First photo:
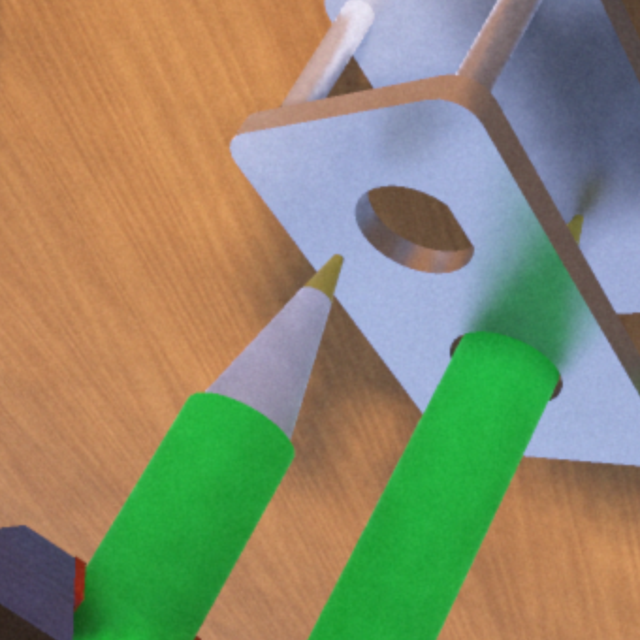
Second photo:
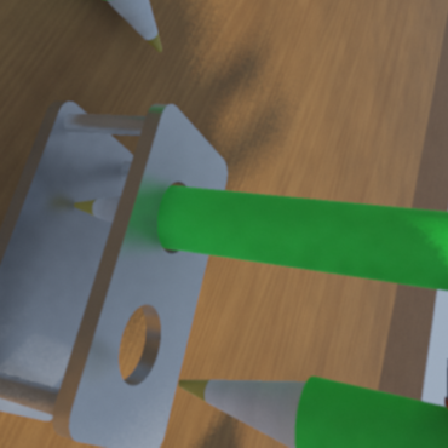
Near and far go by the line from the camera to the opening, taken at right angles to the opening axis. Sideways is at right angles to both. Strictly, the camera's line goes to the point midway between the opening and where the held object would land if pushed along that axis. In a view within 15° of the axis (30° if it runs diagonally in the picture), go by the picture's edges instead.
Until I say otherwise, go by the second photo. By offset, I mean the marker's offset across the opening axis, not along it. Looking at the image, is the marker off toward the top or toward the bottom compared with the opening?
It's off toward the bottom of the image.
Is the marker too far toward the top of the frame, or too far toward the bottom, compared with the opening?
Too far toward the bottom
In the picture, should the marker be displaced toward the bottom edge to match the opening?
No
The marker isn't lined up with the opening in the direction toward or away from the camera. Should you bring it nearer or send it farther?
Nearer
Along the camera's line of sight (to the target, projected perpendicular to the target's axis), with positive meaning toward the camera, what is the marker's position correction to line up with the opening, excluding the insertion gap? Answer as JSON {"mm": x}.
{"mm": 4.1}
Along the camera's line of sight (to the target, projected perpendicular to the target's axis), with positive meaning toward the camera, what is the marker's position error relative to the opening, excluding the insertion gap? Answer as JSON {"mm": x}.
{"mm": -4.1}
